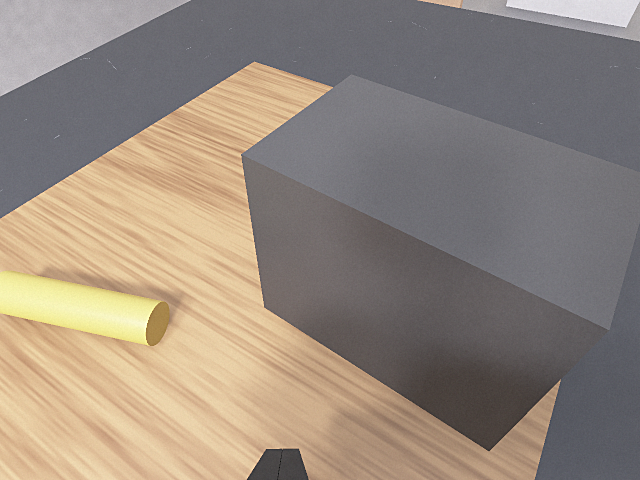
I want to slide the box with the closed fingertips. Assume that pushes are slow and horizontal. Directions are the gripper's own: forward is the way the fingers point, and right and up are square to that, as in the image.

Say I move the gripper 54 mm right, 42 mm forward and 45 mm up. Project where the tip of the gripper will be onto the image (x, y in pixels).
[412, 303]

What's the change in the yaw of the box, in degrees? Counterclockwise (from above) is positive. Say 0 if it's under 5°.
12

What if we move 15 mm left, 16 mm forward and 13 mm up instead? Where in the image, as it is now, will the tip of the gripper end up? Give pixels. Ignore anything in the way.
[246, 401]

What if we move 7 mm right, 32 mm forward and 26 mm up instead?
[305, 352]

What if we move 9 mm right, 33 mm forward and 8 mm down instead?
[310, 433]

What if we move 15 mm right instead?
[326, 456]

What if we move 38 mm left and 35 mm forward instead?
[197, 414]

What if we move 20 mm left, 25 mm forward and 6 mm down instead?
[235, 439]
